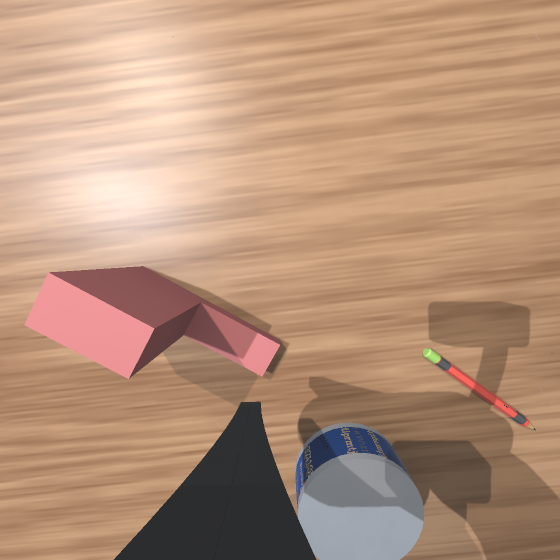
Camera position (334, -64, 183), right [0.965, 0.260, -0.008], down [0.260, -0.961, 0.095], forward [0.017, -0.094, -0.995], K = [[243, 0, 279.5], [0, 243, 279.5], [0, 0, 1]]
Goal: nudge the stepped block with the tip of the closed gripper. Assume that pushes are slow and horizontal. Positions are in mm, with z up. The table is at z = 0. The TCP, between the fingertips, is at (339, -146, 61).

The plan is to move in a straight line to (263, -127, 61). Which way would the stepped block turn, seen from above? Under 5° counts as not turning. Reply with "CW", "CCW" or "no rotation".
CW

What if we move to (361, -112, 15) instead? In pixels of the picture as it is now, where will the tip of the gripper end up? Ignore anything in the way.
(302, 331)

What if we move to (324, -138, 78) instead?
(219, 408)

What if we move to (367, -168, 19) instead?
(289, 409)

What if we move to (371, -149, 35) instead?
(304, 398)

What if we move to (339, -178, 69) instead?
(233, 474)

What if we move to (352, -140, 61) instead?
(278, 404)

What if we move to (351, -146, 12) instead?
(276, 370)
